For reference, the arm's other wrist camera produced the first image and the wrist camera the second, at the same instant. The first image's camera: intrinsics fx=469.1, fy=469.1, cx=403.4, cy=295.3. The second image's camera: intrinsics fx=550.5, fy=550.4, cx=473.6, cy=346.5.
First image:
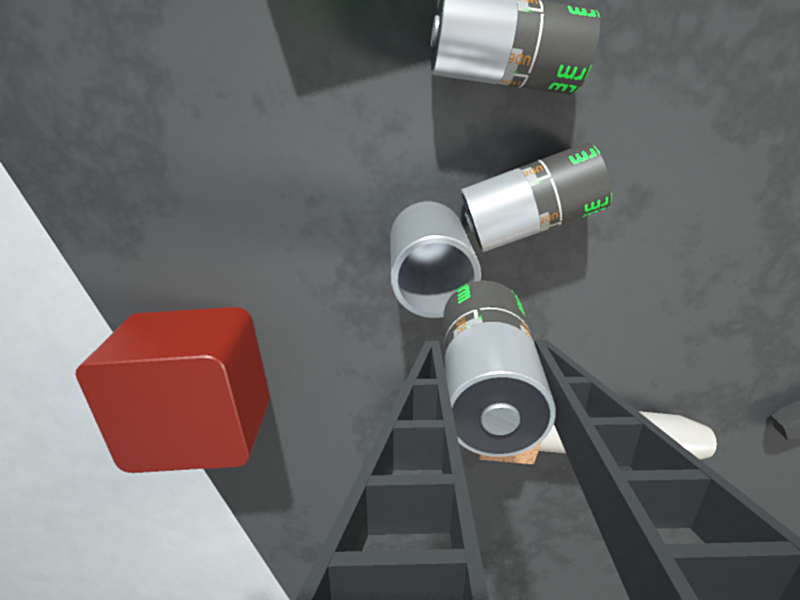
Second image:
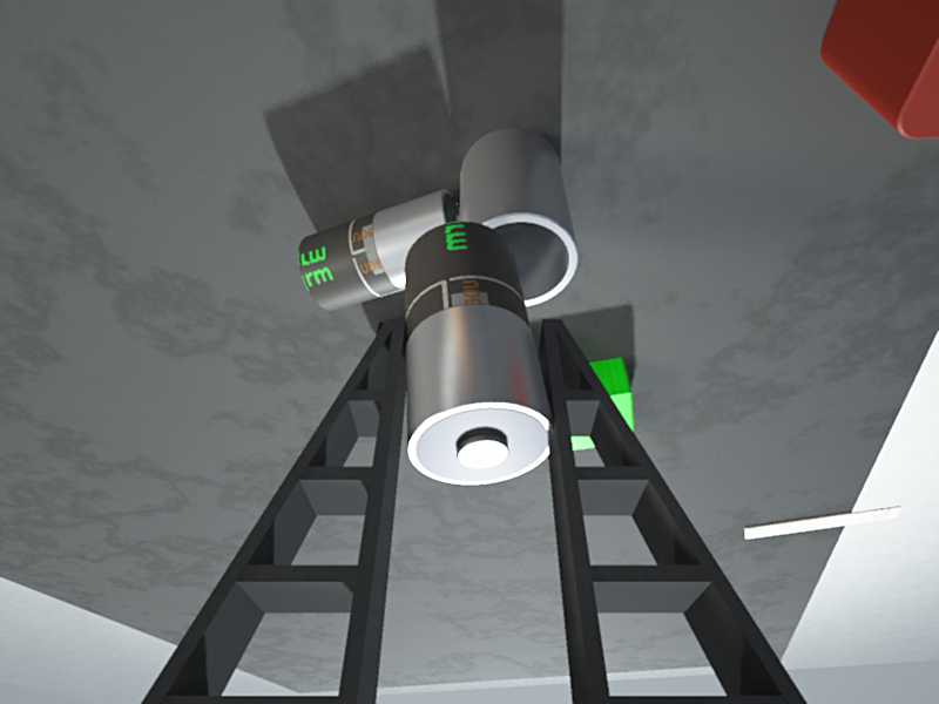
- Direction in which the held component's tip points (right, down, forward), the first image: [0.07, -0.45, 0.89]
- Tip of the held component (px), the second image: x=460, y=266
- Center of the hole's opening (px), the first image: x=436, y=279
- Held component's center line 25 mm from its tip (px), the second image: x=469, y=344
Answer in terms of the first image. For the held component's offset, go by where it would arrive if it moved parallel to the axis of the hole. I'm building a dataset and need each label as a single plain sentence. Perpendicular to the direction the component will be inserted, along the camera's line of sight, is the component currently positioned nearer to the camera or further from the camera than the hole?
It is positioned further from the camera.
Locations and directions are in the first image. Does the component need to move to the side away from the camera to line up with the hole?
No
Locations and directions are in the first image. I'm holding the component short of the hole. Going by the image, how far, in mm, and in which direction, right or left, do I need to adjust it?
11.4 mm, left
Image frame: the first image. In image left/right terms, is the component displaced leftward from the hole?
No
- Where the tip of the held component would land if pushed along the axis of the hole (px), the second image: x=460, y=238
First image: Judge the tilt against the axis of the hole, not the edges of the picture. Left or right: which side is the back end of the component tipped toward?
Left
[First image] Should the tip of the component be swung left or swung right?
It should be swung left.
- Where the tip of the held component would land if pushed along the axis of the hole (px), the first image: x=476, y=300
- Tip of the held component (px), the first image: x=482, y=315
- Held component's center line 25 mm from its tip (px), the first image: x=489, y=358
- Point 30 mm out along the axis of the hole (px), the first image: x=445, y=322
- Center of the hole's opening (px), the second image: x=518, y=264
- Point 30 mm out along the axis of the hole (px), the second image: x=525, y=350
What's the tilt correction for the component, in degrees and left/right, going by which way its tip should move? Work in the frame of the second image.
5° right
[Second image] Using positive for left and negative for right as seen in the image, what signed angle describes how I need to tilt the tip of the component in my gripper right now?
-5°
